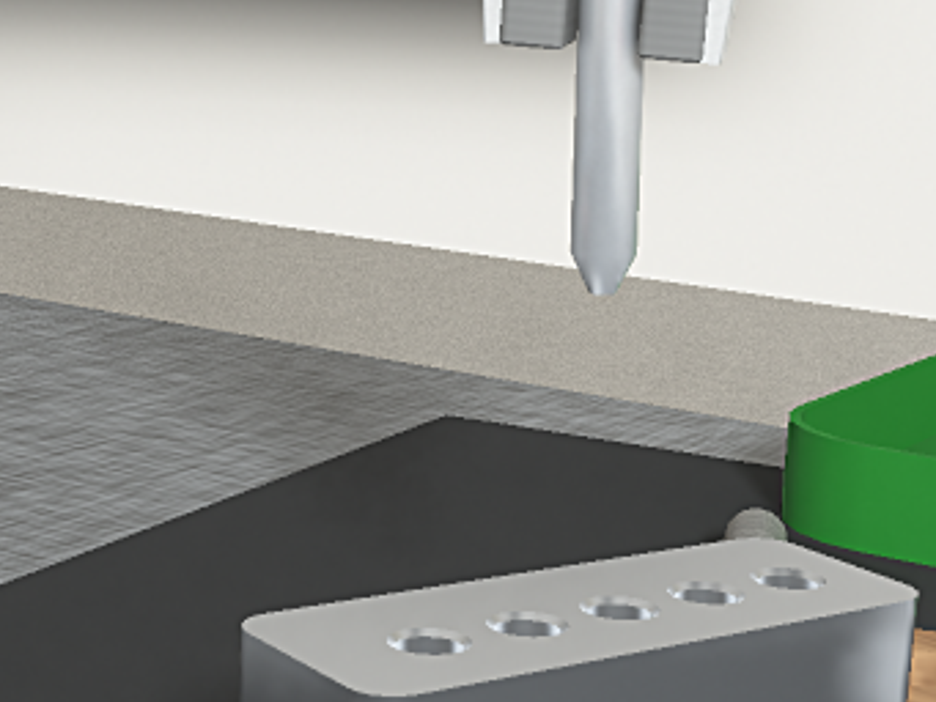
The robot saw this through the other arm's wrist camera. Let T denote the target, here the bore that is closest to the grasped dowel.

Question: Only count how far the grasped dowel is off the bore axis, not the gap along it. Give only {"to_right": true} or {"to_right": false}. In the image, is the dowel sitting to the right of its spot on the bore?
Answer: {"to_right": false}

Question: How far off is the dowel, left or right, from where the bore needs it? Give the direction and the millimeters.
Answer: 5.0 mm left

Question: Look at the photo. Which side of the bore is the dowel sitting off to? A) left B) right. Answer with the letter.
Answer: A

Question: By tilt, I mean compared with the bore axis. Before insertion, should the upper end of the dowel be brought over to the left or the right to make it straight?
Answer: right

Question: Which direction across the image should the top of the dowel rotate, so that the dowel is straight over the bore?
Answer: Right
